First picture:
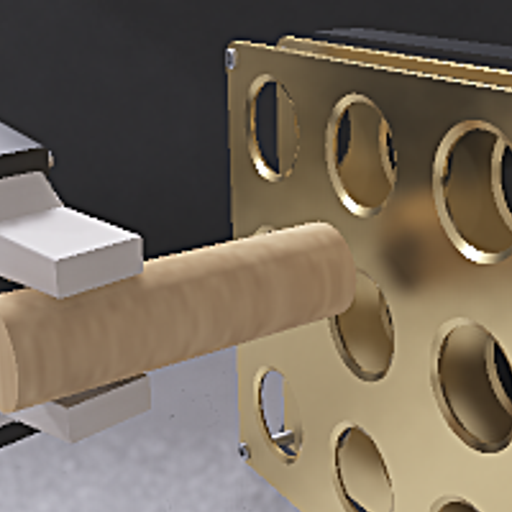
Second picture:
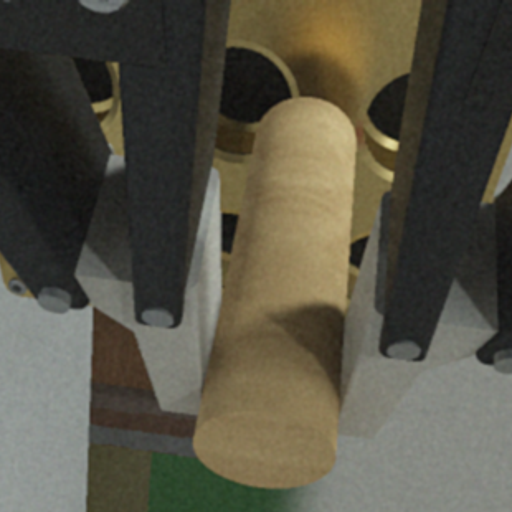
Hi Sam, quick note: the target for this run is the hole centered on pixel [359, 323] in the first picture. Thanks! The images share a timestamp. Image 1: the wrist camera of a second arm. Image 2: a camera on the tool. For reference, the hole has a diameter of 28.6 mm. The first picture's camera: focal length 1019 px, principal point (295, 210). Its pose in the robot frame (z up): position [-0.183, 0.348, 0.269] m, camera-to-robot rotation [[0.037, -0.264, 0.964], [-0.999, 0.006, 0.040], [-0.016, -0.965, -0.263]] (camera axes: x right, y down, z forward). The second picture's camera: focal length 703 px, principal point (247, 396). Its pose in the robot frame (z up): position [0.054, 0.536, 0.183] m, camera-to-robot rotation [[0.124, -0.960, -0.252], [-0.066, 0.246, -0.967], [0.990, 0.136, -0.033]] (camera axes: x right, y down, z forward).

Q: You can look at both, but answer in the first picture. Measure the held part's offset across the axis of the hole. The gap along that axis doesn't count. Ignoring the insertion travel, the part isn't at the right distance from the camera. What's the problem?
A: It's too close to the camera.

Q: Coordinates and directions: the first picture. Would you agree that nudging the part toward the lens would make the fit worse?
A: Yes

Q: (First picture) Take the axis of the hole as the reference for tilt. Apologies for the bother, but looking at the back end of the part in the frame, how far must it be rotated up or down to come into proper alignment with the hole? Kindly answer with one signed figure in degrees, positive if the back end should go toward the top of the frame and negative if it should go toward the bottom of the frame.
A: +3°

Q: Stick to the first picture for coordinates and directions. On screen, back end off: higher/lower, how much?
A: Lower, 3°

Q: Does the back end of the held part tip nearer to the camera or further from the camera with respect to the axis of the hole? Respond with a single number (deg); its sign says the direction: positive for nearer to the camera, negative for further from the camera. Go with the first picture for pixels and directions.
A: 6
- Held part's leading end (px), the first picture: (325, 268)
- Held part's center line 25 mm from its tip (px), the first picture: (247, 289)
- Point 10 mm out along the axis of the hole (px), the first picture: (328, 331)
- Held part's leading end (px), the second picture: (305, 144)
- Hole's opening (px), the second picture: (237, 105)
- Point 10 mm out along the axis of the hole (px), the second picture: (232, 124)
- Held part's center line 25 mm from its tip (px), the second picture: (296, 209)
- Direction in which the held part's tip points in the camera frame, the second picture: [0.13, -0.80, 0.58]
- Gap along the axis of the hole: 12.0 mm
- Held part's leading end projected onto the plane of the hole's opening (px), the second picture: (308, 121)
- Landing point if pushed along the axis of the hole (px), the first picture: (363, 260)
